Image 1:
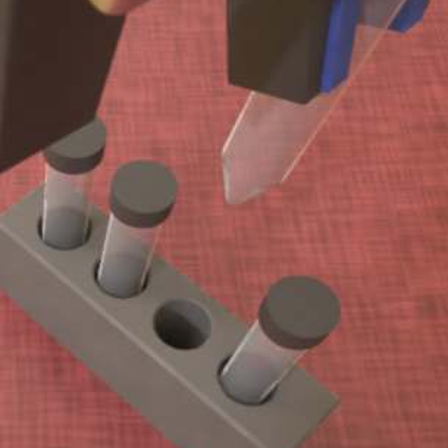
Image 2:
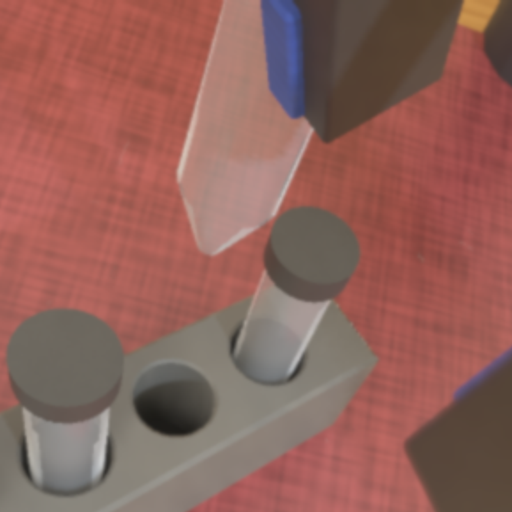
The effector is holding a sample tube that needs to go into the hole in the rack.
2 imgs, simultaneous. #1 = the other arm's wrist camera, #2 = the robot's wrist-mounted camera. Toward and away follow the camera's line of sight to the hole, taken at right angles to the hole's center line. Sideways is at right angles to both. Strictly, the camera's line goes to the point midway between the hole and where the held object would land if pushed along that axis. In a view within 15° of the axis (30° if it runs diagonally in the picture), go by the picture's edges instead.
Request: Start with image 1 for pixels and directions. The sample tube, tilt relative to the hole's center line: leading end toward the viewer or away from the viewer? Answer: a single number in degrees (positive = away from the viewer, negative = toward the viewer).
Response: 2
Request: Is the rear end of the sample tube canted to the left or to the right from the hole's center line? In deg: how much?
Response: right, 4 deg
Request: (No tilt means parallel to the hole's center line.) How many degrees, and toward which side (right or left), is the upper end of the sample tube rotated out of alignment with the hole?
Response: 4° to the right
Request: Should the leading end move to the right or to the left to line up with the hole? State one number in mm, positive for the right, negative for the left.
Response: 1.7
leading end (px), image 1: (233, 198)
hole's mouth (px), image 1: (183, 323)
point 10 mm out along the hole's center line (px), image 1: (190, 307)
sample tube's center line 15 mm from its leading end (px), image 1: (259, 155)
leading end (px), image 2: (208, 245)
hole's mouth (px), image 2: (174, 397)
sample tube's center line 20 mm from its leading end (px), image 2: (241, 153)
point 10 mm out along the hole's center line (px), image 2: (180, 377)
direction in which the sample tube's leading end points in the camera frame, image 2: [-0.36, 0.43, 0.83]
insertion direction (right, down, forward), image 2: [-0.30, 0.40, 0.87]
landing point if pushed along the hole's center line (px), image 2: (168, 401)
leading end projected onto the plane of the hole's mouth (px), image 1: (178, 320)
